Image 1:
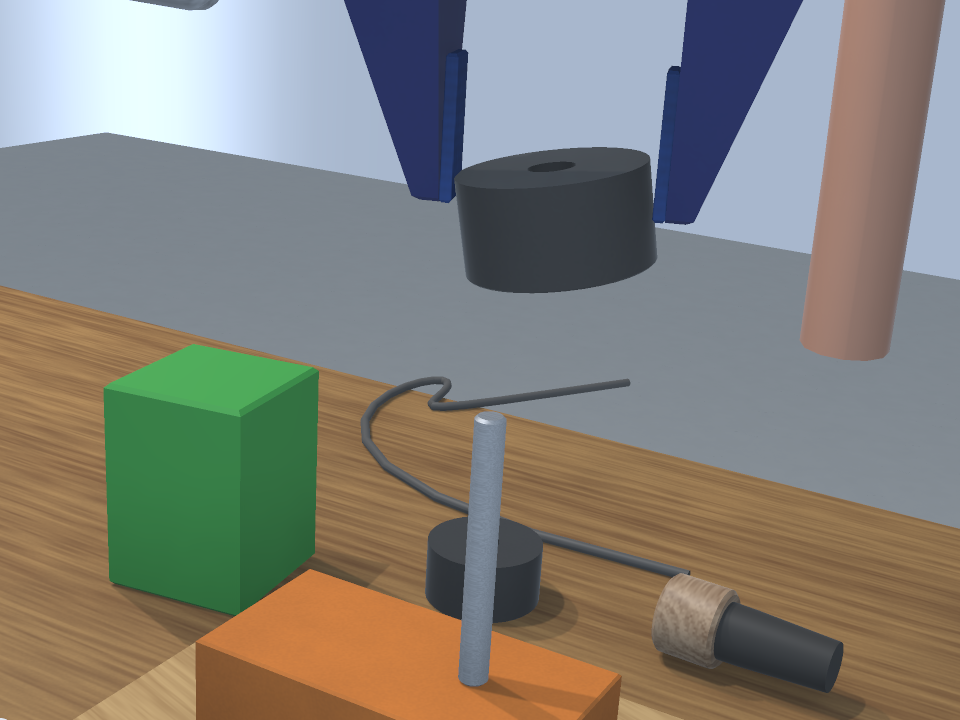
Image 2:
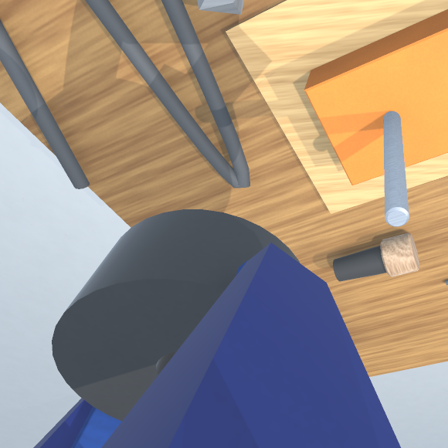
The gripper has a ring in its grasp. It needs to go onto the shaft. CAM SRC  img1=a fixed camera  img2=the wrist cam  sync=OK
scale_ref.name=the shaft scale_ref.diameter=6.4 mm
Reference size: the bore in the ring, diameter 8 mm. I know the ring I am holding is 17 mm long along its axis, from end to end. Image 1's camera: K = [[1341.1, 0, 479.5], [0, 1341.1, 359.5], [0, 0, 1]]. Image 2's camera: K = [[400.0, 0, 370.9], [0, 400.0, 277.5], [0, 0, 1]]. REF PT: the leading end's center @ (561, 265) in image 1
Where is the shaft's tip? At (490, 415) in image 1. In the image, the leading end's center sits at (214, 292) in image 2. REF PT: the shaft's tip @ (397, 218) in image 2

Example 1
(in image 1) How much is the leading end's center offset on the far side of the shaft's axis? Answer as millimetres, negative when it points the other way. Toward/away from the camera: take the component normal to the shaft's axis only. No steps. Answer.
-34
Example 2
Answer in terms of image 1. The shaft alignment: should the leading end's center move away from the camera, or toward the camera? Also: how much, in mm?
Away, 34 mm
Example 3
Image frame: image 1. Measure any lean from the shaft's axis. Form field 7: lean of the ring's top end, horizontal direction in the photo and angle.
Left, 10°
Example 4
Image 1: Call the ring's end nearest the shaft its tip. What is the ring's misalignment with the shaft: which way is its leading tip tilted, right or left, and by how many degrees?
Right, 10 degrees
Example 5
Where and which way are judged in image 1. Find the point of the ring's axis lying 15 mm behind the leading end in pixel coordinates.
(552, 176)
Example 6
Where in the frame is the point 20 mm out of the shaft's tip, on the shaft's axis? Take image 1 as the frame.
(497, 319)
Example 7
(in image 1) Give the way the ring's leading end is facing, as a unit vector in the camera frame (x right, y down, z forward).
[0.11, 0.94, 0.31]
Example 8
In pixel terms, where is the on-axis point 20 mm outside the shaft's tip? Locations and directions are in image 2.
(399, 272)
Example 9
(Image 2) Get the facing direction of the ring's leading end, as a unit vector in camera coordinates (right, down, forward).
[-0.09, -0.61, 0.79]
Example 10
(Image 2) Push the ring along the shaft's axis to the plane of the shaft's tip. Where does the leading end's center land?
(263, 167)
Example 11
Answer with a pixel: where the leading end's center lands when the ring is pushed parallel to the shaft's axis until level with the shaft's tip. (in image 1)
(542, 489)
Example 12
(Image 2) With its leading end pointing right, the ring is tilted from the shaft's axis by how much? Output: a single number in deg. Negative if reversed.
-5
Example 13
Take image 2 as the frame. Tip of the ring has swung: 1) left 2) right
1
